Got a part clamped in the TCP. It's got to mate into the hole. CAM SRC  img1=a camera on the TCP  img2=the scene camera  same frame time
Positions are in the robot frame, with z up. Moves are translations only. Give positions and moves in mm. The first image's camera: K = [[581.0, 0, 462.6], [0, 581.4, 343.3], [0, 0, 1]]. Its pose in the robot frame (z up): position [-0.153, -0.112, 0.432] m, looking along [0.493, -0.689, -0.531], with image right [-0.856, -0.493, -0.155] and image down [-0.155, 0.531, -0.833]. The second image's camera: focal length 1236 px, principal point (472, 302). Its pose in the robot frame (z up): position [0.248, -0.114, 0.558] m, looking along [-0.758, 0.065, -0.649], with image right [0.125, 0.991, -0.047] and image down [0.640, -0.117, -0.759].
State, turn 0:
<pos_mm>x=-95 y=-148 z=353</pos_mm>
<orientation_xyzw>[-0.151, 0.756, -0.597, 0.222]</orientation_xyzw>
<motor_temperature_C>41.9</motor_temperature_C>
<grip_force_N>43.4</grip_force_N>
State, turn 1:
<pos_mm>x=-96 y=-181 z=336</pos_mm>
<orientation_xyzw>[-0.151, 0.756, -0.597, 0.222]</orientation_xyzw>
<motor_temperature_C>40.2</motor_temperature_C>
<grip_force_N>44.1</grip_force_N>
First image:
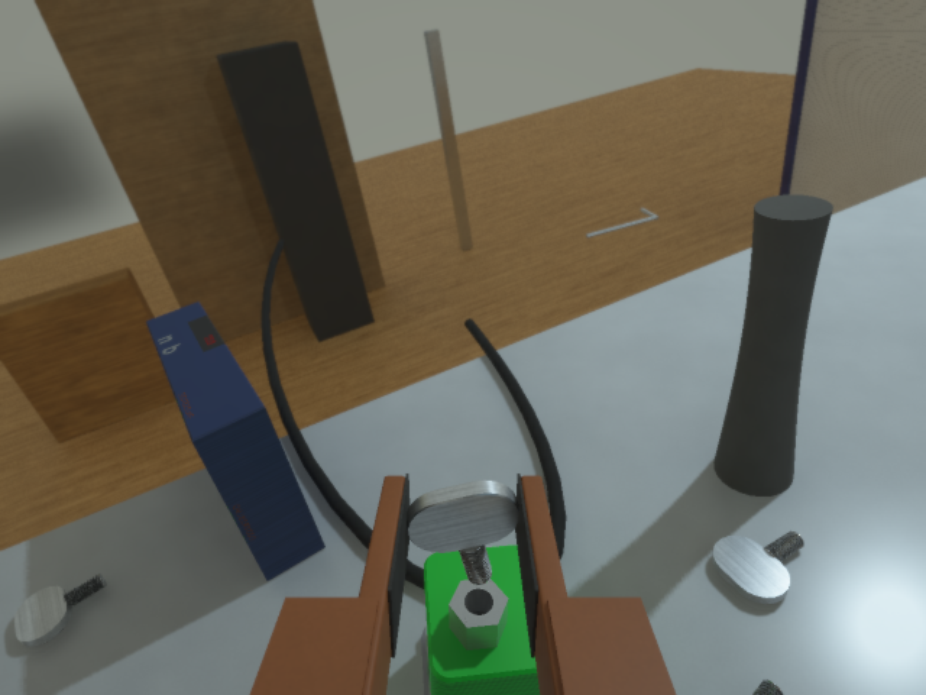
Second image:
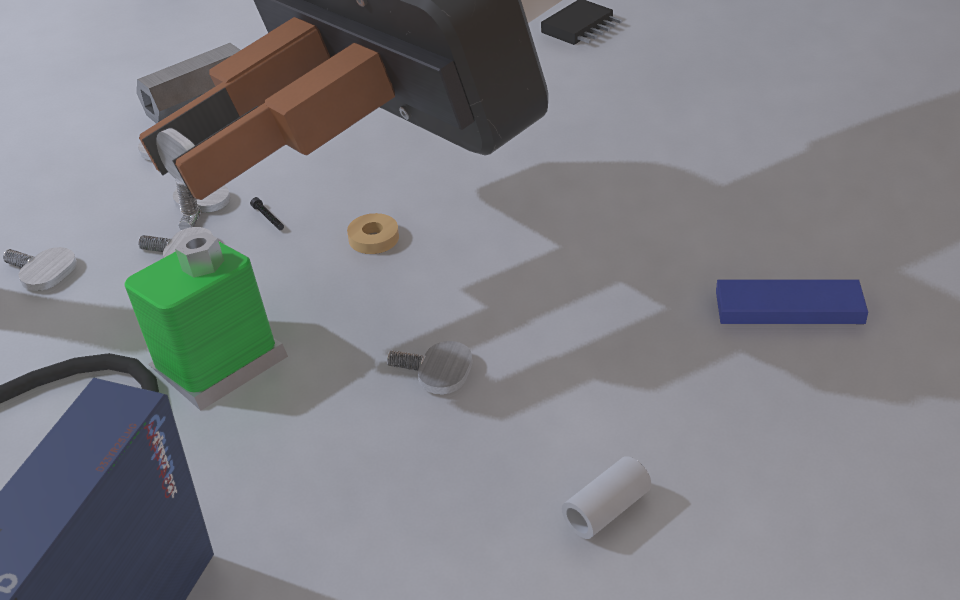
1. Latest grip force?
44.1 N
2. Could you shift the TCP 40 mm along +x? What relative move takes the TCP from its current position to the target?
x=40 y=0 z=0
